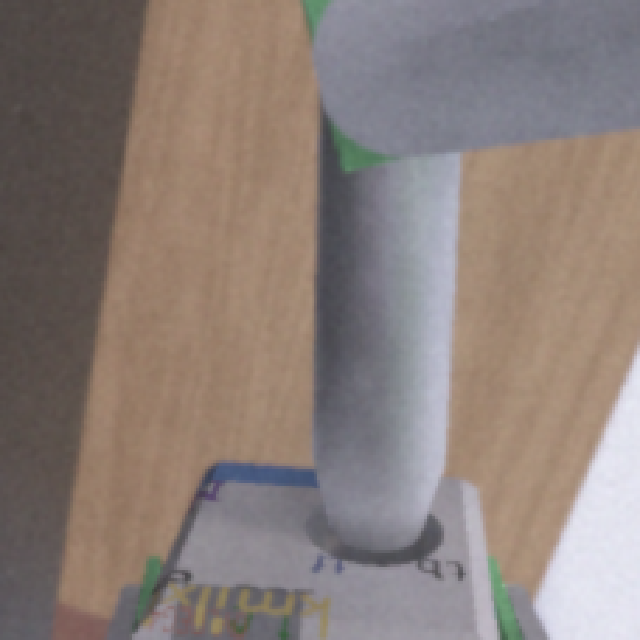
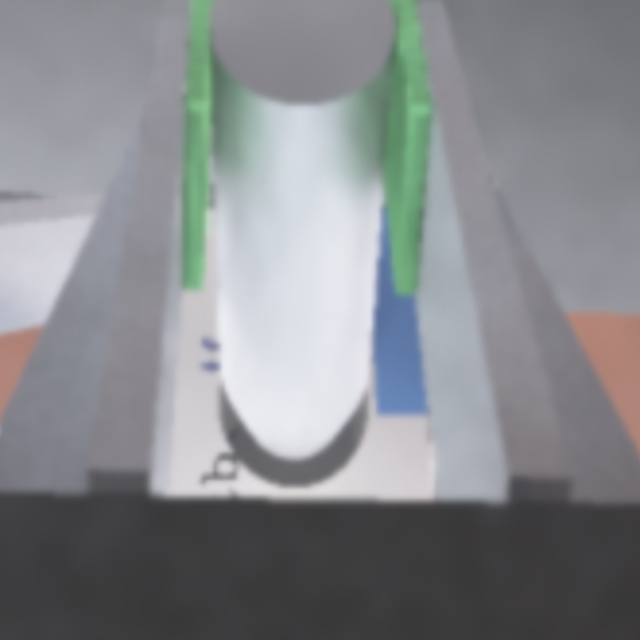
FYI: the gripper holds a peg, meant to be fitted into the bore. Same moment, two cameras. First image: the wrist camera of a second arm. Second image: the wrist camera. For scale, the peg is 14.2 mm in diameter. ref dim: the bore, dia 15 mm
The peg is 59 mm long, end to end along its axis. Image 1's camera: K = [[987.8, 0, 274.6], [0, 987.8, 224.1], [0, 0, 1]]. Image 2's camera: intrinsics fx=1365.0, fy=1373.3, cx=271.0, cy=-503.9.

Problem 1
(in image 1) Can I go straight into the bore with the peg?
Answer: Yes. It's lined up and straight, so push it straight in.
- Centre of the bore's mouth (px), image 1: (374, 528)
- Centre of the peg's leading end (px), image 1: (375, 526)
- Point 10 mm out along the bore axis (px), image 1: (377, 442)
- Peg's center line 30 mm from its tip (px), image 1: (384, 258)
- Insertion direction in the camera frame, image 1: [-0.01, 0.98, 0.22]
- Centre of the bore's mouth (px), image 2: (293, 401)
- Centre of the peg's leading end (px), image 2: (293, 402)
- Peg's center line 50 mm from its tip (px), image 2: (300, 91)
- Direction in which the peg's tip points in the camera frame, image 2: [0.00, 0.84, 0.54]
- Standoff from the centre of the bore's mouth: 0.2 mm
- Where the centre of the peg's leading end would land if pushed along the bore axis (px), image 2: (293, 403)
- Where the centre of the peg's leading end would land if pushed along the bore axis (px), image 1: (375, 528)
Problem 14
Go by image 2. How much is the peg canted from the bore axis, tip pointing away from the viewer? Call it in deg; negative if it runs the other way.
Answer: 0
